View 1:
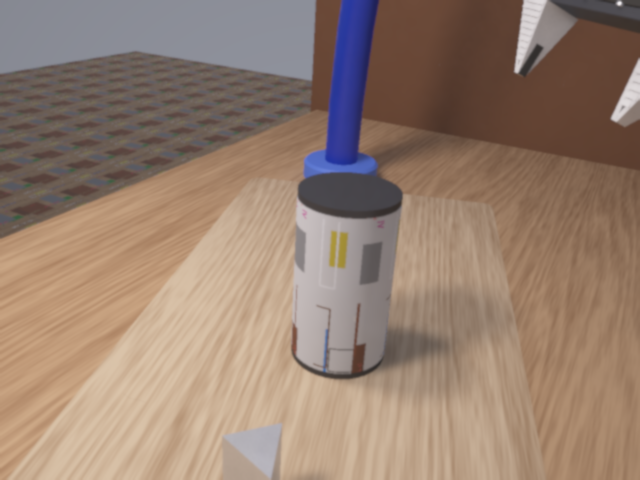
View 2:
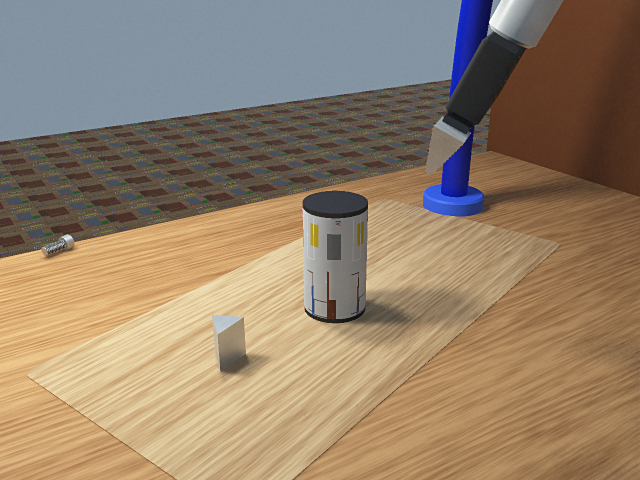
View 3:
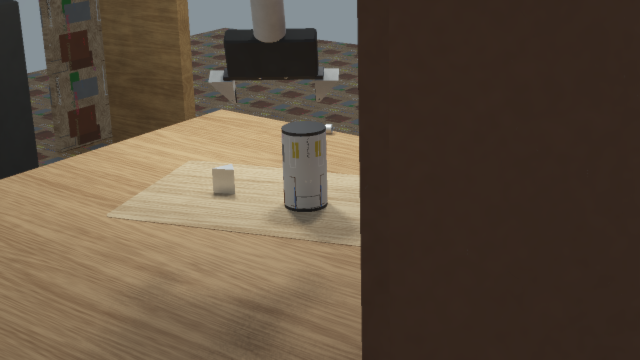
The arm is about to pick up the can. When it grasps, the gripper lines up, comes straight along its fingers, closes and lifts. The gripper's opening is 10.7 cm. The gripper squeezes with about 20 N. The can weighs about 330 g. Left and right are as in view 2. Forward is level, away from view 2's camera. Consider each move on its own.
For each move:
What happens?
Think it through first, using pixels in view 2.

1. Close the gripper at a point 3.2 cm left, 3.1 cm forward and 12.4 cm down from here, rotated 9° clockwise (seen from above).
Open fingertips: (373, 288) and (418, 247)
Their height above the table: 6.7 cm
Way in: clear.
Between the pads: nothing. They close 3.9 cm to the side of it.
Answer: The fingers miss it, and close on air.

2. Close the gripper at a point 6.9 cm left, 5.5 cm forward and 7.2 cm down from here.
Open fingertips: (341, 228) and (375, 192)
Their height above the table: 11.8 cm
Way in: clear.
The fingers overlap it by 0.6 cm from their tips.
They meet a corner or a slope.
That's too steep for friction to hold.
Answer: It slips out as the fingers close.

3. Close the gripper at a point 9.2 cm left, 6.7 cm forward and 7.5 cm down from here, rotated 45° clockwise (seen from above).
Open fingertips: (286, 214) and (382, 199)
Their height above the table: 11.6 cm
Way in: clear.
The fingers overlap it by 0.8 cm from their tips.
Width at the pads: 6.5 cm
Once gripped, the pads press on it head-on.
Weight: about 330 g
Center of mass: (335, 256)
The pads can hold that.
Answer: It's held firmly, and lifts cleanly.
